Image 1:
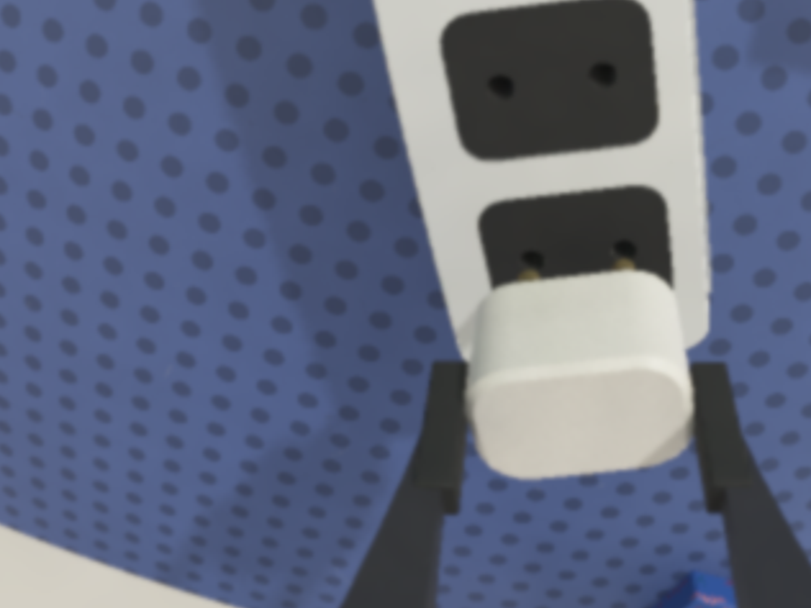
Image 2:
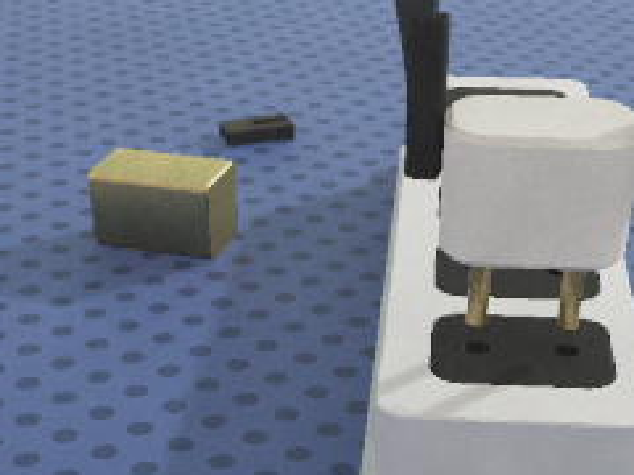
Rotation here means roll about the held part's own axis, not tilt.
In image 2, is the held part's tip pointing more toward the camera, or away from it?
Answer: away

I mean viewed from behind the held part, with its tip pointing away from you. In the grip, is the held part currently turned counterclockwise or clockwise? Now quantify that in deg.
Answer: 8.5 deg counterclockwise

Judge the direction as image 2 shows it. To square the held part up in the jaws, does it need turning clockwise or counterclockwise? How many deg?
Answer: 8.5 deg clockwise
